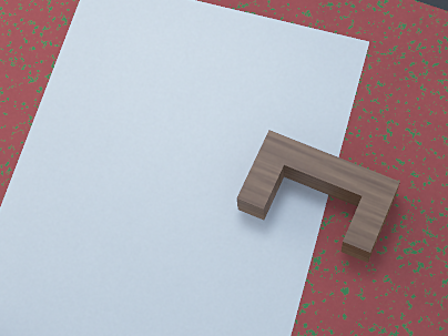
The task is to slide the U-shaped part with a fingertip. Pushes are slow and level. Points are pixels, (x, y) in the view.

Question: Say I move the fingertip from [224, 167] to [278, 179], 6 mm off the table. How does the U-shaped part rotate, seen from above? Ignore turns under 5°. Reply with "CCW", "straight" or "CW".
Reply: straight
